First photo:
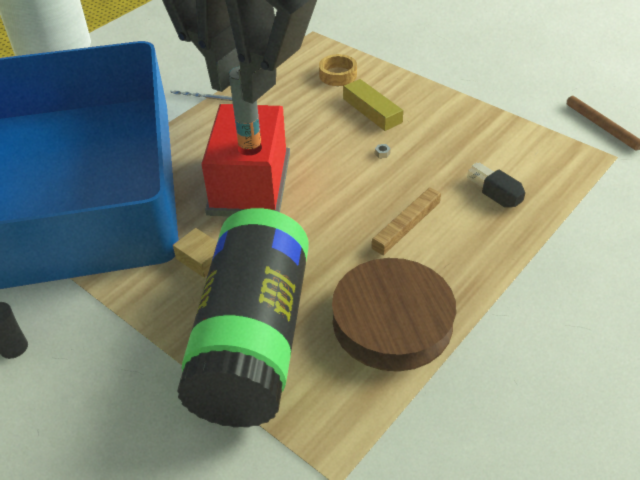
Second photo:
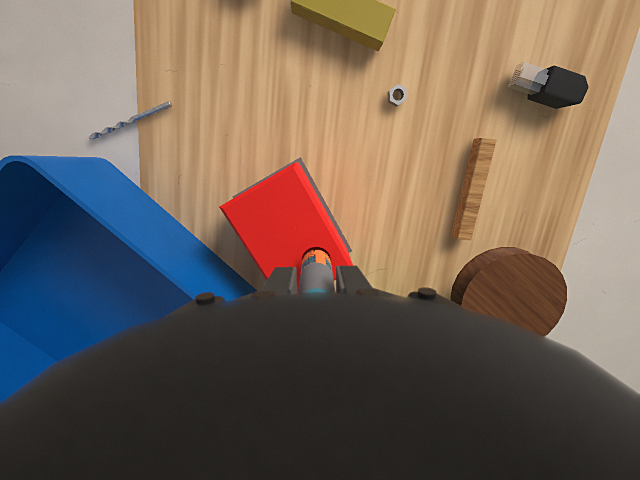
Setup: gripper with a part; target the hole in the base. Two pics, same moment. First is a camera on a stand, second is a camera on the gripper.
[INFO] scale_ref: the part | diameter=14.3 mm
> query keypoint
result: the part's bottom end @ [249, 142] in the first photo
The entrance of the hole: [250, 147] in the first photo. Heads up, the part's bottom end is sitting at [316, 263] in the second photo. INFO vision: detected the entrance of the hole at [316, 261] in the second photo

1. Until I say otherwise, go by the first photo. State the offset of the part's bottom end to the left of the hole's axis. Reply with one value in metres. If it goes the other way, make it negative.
-0.0001
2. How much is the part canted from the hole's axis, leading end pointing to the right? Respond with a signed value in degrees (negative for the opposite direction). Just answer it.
0.1
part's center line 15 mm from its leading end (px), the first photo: [247, 122]
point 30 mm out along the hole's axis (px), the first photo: [245, 107]
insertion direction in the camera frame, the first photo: [0.02, 0.70, 0.72]
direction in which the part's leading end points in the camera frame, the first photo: [0.03, 0.70, 0.72]
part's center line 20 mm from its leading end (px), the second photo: [316, 278]
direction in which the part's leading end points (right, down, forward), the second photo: [-0.02, -0.25, 0.97]
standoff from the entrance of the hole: 0.0042 m
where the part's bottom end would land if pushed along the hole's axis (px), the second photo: [316, 260]
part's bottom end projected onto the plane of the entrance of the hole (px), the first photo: [250, 147]
